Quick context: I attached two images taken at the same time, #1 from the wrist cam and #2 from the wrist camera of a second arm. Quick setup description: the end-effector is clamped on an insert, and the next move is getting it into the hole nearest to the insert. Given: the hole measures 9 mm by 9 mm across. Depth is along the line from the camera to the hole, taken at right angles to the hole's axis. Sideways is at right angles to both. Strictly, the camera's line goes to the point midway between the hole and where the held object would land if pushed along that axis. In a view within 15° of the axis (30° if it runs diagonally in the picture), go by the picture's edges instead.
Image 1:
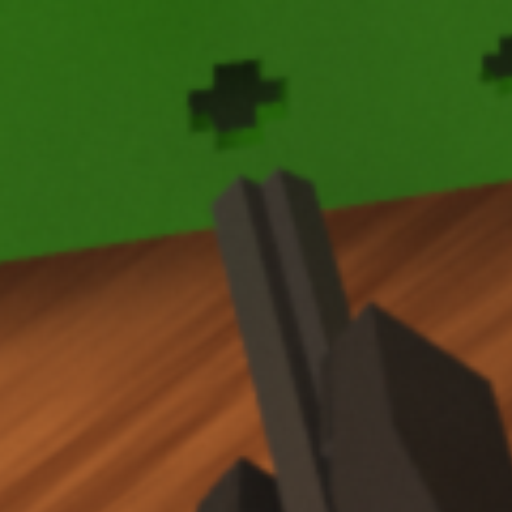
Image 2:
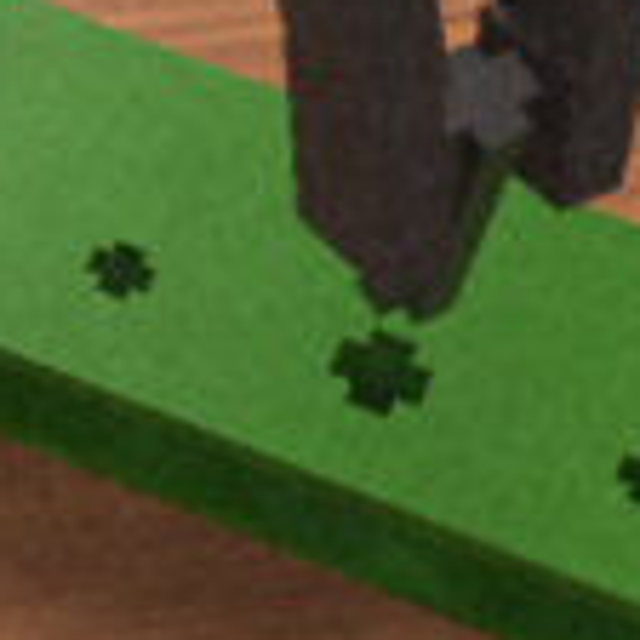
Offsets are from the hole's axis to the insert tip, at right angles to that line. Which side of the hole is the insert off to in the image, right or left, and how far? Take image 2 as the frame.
Left, 1.5 mm

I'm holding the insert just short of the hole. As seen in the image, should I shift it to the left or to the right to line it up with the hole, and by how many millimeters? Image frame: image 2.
To the right, 1.5 mm

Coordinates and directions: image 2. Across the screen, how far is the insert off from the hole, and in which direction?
1.5 mm to the left

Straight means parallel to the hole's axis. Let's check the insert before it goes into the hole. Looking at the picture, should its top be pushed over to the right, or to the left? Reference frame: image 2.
Right

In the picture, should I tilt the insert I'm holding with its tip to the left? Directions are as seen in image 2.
Yes

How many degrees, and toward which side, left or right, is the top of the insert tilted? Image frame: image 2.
2.0 degrees, left

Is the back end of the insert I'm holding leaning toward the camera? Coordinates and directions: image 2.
Yes.

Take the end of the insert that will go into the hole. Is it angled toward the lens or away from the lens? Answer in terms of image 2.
Away from the lens

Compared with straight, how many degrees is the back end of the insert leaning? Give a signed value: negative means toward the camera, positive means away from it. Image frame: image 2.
-11.9°
